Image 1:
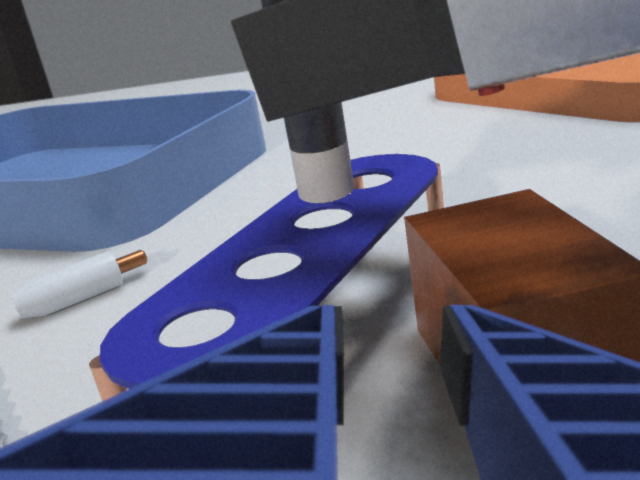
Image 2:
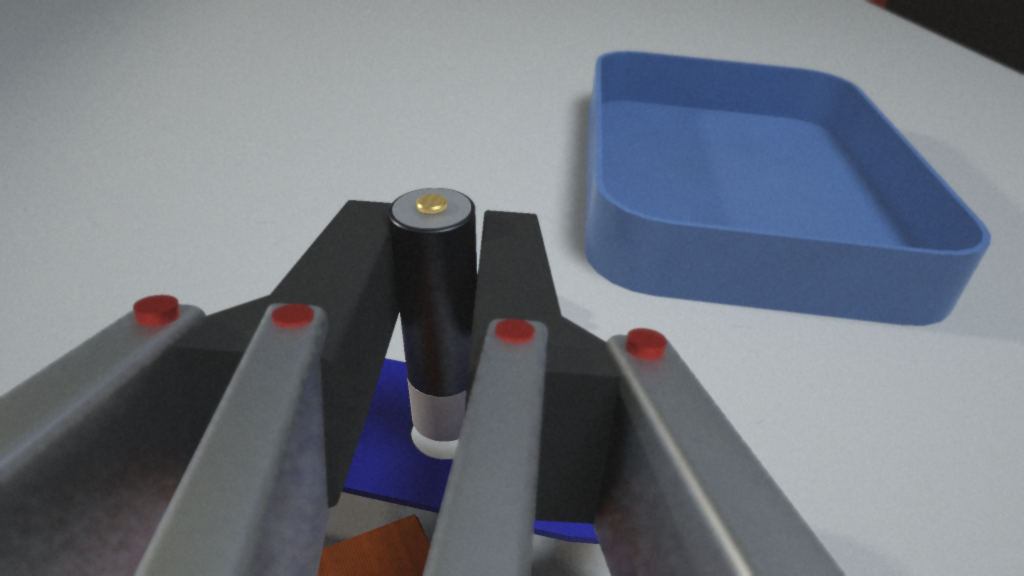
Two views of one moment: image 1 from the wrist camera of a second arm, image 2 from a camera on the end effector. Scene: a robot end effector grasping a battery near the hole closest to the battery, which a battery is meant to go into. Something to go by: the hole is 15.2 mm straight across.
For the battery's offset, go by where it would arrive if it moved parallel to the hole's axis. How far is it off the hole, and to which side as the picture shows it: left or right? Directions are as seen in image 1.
2 mm to the right
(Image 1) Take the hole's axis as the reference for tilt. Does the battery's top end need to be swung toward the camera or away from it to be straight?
The top end needs to be swung away from the camera.
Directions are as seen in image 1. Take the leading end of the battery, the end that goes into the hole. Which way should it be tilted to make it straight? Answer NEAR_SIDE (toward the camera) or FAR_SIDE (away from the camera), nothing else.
NEAR_SIDE
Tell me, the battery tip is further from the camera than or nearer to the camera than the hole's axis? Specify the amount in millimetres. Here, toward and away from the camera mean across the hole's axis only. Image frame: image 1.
Nearer, 1 mm
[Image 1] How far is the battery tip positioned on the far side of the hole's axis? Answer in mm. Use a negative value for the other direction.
-1
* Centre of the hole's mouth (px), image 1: (322, 214)
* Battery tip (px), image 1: (326, 191)
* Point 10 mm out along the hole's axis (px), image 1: (316, 178)
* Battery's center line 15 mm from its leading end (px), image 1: (316, 135)
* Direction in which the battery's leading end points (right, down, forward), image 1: [0.16, 0.87, 0.46]
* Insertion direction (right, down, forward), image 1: [0.16, 0.90, 0.40]
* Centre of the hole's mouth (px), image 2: (446, 428)
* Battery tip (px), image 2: (446, 416)
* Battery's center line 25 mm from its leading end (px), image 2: (440, 324)
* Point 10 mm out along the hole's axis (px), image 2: (447, 395)
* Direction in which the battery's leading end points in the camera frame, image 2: [-0.01, 0.80, 0.60]
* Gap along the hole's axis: 6 mm
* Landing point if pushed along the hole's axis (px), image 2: (446, 436)
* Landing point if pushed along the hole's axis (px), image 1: (330, 214)
